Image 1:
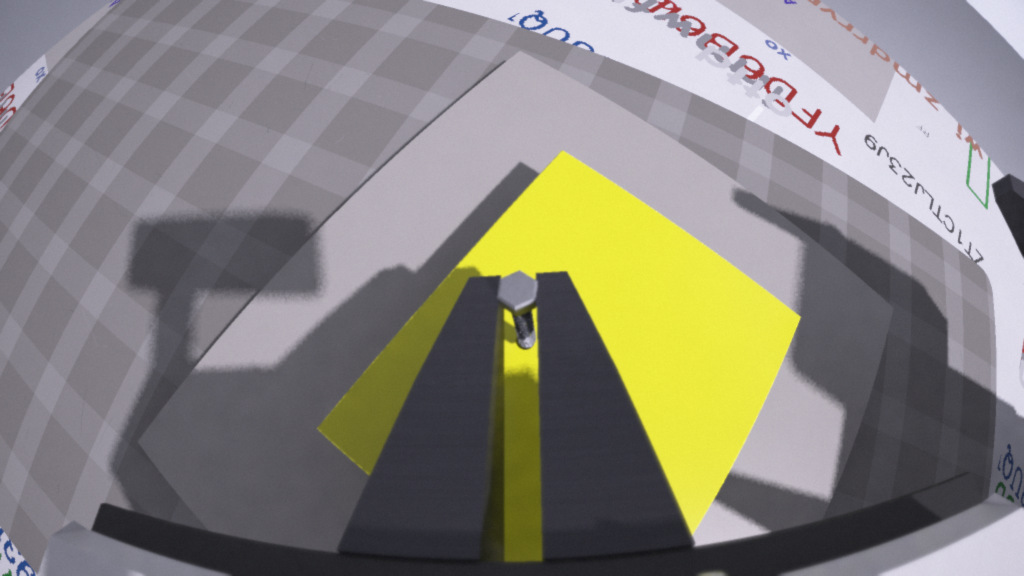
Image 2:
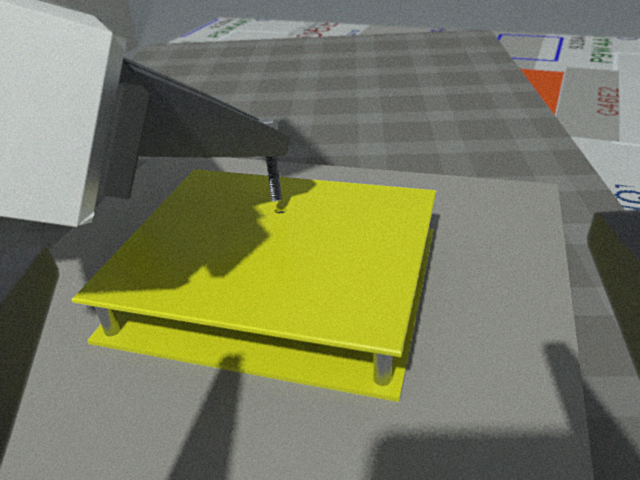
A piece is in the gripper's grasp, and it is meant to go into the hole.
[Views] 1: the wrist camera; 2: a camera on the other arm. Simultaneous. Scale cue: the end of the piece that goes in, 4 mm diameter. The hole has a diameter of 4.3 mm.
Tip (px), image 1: [527, 339]
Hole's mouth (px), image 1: [525, 340]
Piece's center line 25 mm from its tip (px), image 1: [518, 295]
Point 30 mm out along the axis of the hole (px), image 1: [542, 291]
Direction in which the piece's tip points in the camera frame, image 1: [0.08, 0.41, 0.91]
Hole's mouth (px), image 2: [280, 210]
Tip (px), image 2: [276, 199]
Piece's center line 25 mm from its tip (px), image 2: [267, 128]
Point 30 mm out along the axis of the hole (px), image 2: [272, 130]
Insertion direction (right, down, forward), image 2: [0.06, 0.82, 0.57]
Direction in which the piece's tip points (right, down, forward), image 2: [0.10, 0.90, 0.43]
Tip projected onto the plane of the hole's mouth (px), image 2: [277, 211]
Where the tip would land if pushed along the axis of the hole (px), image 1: [525, 345]
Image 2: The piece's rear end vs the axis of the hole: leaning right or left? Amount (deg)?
Left, 1 degree
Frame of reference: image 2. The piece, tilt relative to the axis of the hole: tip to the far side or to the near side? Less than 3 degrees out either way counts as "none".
Near side
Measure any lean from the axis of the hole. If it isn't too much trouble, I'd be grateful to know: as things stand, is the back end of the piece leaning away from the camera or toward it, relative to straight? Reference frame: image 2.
Away
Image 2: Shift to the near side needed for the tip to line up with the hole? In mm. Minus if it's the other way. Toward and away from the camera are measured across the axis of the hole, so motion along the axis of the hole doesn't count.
0
